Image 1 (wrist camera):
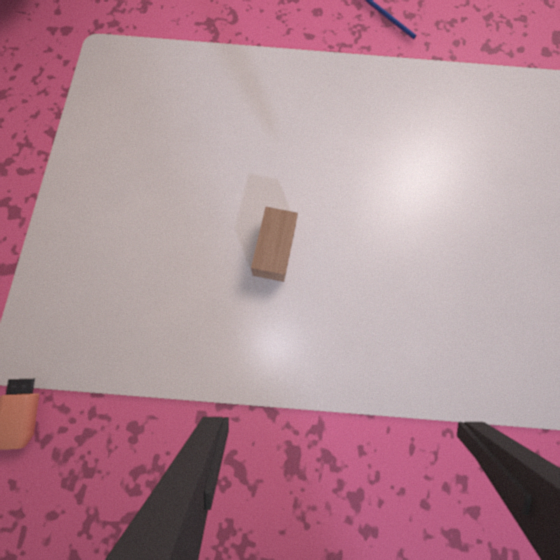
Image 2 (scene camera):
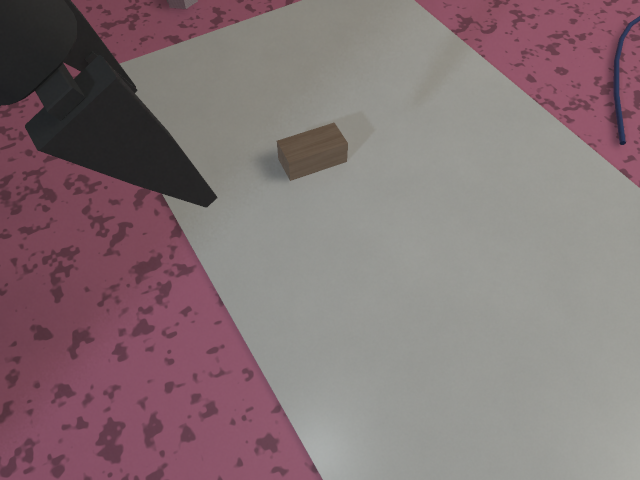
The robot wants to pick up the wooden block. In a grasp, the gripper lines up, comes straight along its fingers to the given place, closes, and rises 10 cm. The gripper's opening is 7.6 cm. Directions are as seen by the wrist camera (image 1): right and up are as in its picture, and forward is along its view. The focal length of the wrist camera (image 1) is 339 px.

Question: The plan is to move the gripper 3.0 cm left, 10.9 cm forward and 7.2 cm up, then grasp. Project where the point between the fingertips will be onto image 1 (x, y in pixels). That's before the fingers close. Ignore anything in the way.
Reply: (265, 245)

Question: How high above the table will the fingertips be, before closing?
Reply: 1.0 cm

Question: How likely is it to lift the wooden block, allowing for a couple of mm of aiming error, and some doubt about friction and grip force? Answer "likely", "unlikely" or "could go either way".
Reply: likely

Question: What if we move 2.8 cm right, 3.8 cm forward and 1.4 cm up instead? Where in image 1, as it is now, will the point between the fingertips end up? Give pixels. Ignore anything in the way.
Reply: (389, 358)

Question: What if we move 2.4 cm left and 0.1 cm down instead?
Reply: (271, 430)

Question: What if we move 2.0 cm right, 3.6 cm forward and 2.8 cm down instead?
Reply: (373, 455)
